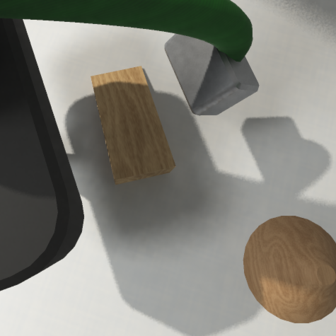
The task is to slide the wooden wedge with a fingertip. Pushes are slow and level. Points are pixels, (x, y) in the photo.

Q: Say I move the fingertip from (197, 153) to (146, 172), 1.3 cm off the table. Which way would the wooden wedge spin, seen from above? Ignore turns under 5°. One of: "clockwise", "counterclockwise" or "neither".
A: clockwise
